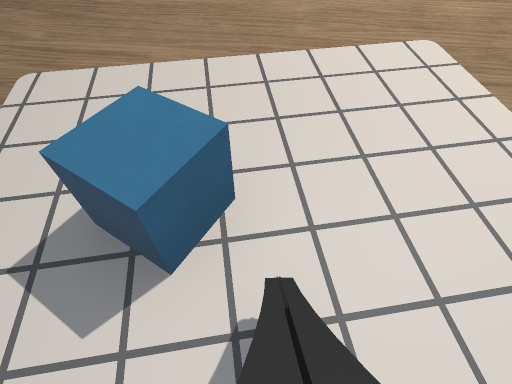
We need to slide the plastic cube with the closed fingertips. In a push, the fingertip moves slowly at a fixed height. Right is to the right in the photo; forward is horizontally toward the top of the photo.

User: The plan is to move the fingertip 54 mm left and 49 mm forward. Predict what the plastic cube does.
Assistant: It slides along with almost no turn.

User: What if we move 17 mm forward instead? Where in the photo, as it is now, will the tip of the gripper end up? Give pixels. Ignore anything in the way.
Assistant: [277, 259]

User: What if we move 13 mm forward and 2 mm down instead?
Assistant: [277, 269]
